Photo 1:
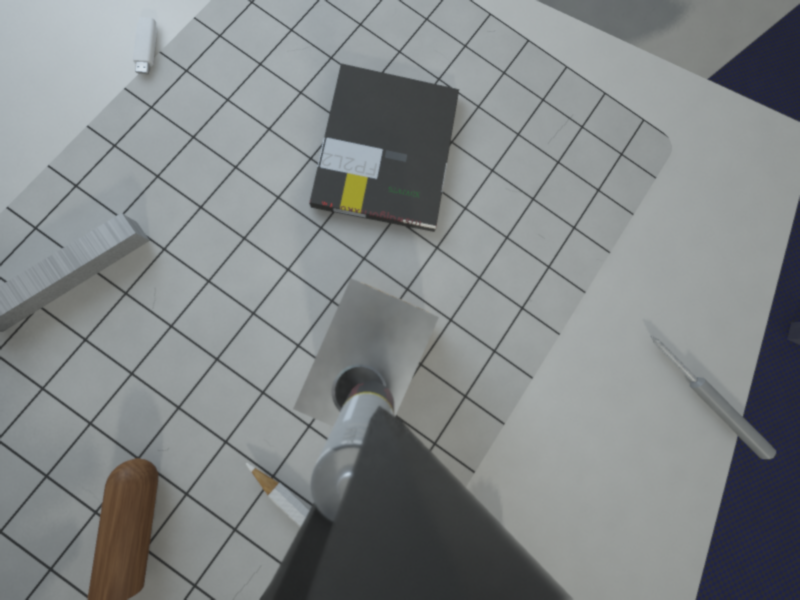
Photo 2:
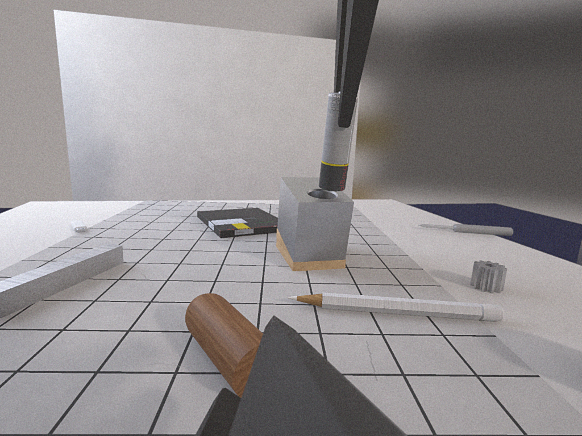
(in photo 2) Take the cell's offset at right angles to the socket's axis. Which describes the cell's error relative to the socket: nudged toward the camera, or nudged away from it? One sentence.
It's nudged away from the camera.
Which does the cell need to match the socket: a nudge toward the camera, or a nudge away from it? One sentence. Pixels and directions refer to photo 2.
It needs a nudge toward the camera.
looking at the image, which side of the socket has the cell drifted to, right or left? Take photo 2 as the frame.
right
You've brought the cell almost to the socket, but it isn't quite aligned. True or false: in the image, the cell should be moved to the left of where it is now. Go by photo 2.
True
